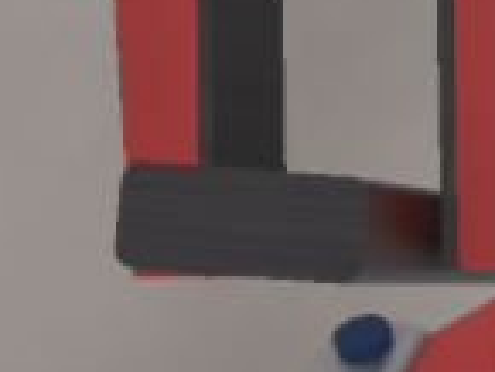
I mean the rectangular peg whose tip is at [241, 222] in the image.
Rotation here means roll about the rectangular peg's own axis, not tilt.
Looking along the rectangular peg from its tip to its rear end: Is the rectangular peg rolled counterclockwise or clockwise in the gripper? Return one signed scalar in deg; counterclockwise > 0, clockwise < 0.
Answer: -6
